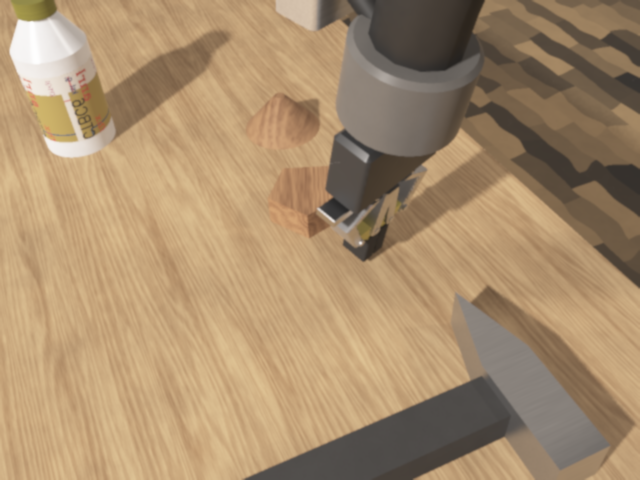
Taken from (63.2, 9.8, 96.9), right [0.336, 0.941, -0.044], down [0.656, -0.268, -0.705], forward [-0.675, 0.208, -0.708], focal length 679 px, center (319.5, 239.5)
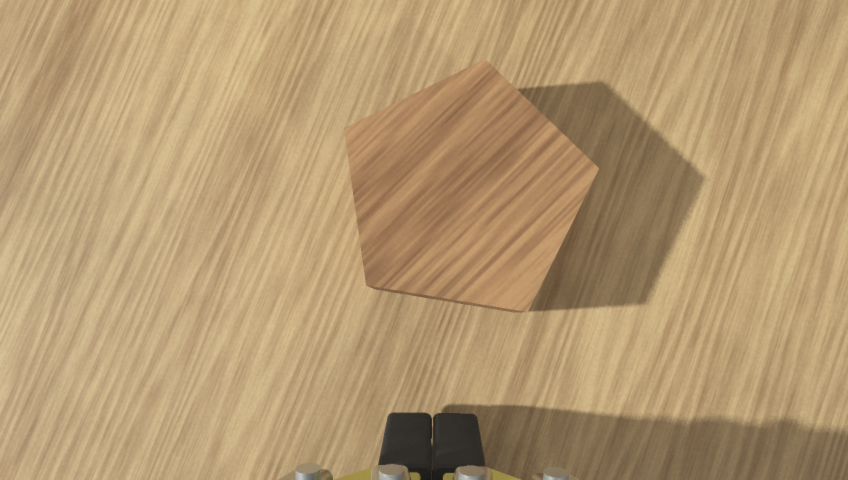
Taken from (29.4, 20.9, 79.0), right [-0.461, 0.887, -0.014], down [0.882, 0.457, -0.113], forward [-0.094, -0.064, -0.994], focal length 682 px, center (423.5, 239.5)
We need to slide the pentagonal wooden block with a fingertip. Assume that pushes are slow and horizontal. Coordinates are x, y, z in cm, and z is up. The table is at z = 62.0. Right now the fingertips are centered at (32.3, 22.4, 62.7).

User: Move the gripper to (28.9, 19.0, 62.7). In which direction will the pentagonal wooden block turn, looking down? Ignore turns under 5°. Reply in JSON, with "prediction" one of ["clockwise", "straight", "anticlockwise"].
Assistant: {"prediction": "clockwise"}
